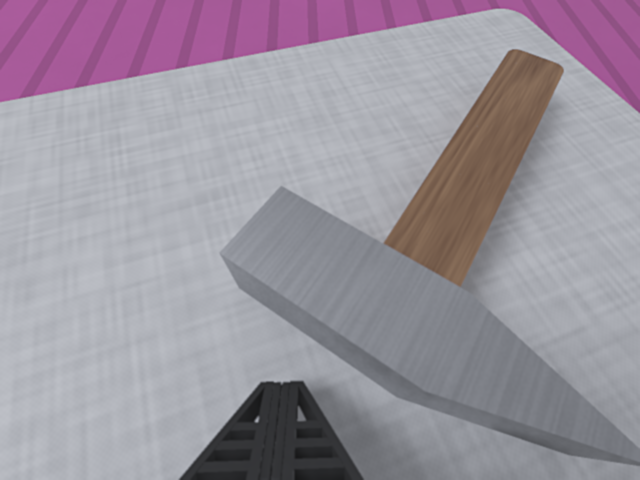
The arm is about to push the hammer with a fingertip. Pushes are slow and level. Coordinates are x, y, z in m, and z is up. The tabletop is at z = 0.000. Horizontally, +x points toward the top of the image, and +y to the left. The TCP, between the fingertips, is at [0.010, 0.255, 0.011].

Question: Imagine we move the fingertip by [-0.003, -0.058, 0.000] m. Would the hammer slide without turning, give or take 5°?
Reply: No.

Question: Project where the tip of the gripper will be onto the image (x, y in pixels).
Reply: [466, 401]

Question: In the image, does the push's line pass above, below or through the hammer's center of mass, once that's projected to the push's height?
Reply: Below it

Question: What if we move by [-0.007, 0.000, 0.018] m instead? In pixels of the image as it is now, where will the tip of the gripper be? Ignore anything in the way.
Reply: [275, 416]

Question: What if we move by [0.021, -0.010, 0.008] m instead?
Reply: [315, 316]
